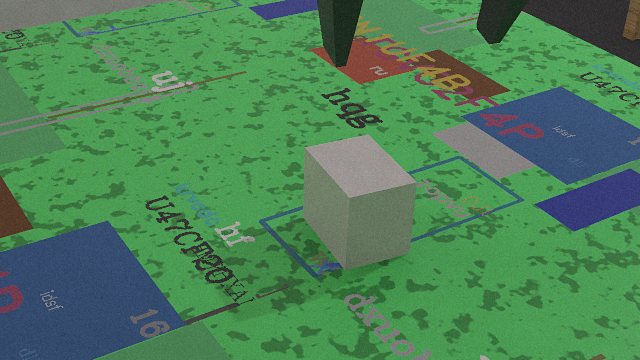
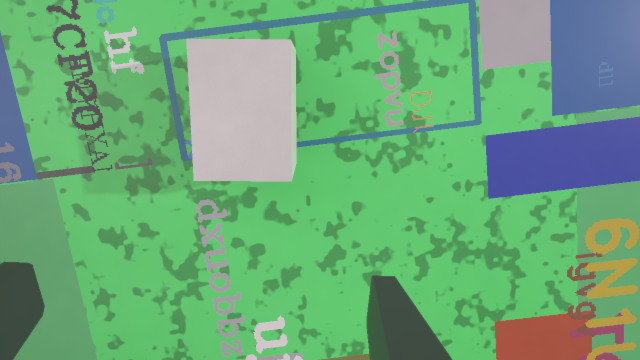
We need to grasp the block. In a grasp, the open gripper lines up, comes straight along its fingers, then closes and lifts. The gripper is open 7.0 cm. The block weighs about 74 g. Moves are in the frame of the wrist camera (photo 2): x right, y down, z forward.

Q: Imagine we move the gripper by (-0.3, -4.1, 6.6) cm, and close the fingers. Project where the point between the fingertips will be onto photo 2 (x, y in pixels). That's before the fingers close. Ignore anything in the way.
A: (243, 131)

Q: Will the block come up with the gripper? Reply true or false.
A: false
